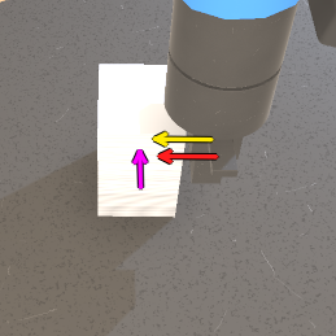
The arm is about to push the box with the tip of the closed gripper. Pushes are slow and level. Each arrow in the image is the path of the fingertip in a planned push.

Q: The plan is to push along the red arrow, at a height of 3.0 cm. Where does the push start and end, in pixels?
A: From [215, 156] to [160, 156]

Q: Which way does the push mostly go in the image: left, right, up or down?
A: left

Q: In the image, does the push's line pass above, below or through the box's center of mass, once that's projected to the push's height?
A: Through it

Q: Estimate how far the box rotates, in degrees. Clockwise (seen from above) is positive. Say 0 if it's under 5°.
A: 0
